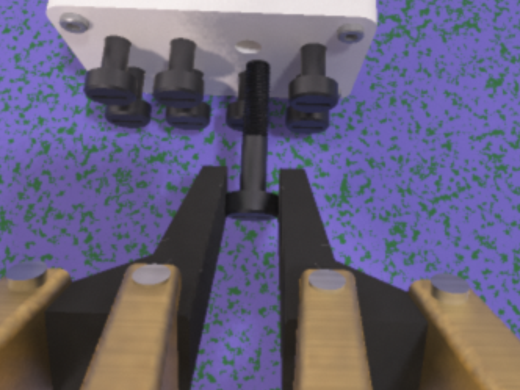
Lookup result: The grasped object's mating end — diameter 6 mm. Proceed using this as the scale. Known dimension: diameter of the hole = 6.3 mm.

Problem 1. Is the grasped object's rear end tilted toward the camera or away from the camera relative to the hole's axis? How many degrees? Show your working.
Leading end at (258, 64)
30 mm back along its center line: (252, 190)
If it were straight, that would be at (252, 190)
The difference has a component of 0.0 px toward the camera
At about 1.04 px/mm, that's 0.0 / 1.04 = 0.0 mm
Its rear end leans asin(0.0 / 30) = 0° that way
Answer: 0 deg
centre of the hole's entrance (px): (248, 47)
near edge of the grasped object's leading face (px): (258, 59)
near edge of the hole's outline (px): (248, 40)
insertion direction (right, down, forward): [0.03, -0.94, 0.33]
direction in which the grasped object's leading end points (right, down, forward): [0.03, -0.94, 0.33]
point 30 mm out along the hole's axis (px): (242, 170)
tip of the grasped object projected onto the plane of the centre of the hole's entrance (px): (258, 50)
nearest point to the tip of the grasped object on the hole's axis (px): (247, 61)
